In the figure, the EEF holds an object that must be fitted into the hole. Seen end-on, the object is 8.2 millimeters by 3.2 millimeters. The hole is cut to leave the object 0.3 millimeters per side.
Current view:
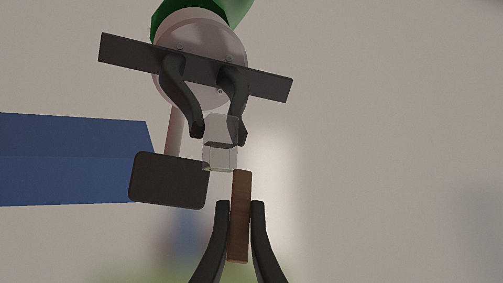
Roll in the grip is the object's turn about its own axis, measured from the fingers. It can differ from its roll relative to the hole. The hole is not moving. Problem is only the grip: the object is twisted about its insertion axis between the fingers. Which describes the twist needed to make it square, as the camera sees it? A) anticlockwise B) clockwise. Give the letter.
A
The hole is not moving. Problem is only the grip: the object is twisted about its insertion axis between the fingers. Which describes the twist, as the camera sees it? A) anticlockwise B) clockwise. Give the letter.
B
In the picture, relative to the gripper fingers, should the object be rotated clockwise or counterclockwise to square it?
It should be rotated counterclockwise.
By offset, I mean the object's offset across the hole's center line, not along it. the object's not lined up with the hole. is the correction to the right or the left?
to the left
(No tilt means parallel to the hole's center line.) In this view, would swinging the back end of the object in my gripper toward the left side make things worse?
Yes
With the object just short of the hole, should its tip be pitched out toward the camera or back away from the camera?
Out toward the camera
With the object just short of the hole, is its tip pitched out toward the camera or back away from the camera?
Back away from the camera
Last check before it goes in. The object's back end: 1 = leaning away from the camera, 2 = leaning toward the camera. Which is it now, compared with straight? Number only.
2
